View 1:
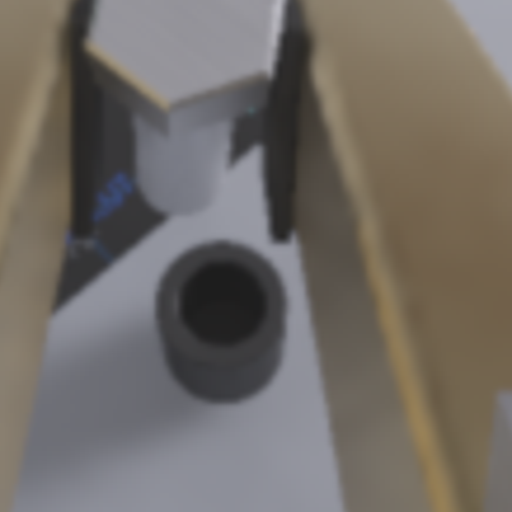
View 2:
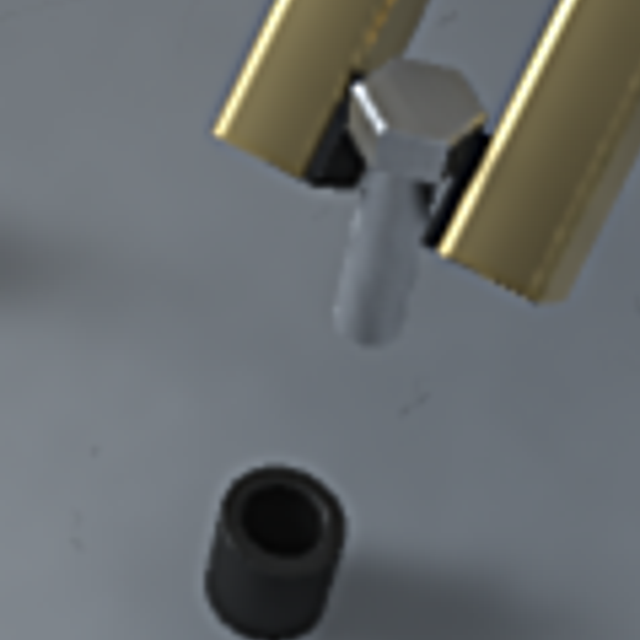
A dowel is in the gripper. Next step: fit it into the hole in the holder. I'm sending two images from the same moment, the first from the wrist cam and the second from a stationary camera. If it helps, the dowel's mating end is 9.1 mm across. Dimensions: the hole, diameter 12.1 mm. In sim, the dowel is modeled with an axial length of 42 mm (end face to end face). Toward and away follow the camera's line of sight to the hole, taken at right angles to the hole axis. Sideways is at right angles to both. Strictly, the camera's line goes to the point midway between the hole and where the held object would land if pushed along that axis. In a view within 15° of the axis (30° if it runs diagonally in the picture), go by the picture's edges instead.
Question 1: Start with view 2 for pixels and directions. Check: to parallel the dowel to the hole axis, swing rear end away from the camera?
no

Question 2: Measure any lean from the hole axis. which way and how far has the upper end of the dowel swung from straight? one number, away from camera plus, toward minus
+6°
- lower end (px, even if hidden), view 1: (181, 177)
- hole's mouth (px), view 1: (221, 302)
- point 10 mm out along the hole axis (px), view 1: (220, 278)
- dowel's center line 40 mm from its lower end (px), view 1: (186, 22)
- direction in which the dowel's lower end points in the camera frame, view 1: [0.00, 0.38, 0.93]
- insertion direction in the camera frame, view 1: [0.05, 0.46, 0.88]
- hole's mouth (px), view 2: (283, 519)
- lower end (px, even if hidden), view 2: (366, 326)
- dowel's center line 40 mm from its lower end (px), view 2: (418, 111)
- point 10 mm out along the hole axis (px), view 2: (293, 482)
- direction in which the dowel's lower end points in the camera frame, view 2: [-0.02, 0.77, 0.64]
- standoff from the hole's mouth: 49.2 mm
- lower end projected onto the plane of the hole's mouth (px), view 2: (312, 521)
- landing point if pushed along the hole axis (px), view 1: (196, 318)
